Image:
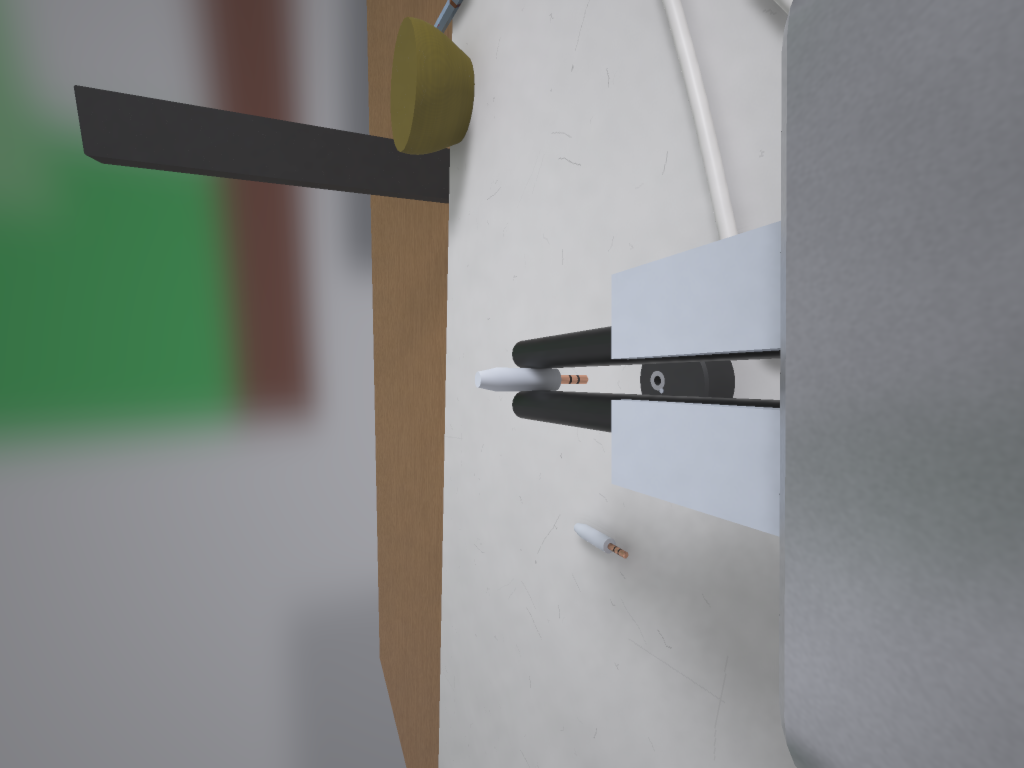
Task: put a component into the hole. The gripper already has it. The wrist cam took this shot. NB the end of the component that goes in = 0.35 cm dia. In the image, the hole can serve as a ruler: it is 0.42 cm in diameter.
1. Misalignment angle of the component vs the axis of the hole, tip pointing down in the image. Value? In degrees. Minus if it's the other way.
3.0

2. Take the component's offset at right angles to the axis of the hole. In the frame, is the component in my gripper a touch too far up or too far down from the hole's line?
up

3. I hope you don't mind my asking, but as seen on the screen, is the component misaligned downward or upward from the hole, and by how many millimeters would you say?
Upward, 2 mm

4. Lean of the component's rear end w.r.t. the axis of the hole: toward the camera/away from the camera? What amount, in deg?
Toward, 0.9°

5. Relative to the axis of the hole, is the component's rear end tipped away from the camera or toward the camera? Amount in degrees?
Toward, 0.9°

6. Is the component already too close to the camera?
Yes

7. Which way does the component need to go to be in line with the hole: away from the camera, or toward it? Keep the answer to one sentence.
It needs to go away from the camera.

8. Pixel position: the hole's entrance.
[657, 380]

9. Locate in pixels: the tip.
[586, 379]

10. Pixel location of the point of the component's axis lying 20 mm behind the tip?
[541, 379]

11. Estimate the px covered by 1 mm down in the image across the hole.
2.4

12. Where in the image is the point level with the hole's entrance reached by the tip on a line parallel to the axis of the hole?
[661, 374]
